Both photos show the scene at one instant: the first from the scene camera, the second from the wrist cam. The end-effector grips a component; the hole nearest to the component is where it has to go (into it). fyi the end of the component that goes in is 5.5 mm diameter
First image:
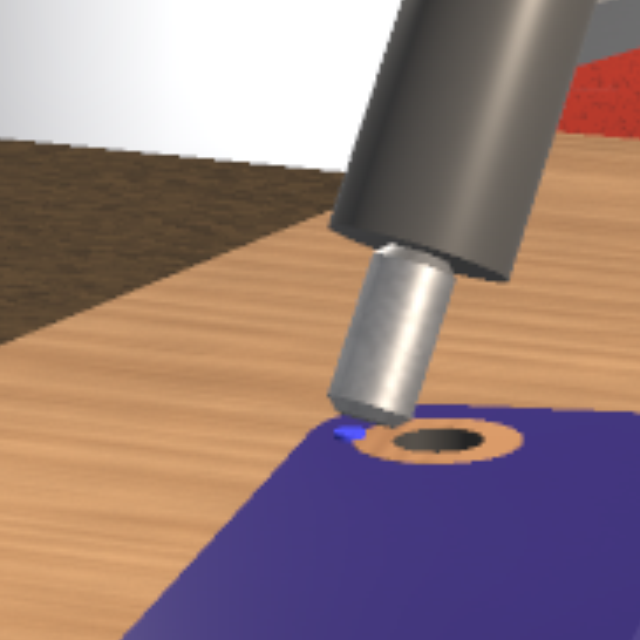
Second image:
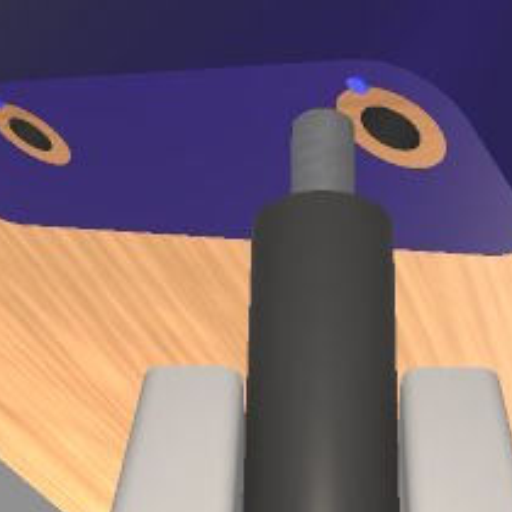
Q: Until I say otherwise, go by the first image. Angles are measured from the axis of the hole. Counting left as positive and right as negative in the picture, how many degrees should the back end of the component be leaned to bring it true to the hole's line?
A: 17.4°
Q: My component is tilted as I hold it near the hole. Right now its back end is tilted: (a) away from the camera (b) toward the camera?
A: a
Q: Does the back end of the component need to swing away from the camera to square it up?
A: No
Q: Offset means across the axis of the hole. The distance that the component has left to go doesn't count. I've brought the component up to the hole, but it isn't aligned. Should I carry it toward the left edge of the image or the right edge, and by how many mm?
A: The right edge, 4.6 mm
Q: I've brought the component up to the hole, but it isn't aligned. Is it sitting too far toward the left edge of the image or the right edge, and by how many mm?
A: The left edge, 4.6 mm
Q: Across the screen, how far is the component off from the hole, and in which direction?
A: 4.6 mm to the left
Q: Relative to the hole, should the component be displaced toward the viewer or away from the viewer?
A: Away from the viewer
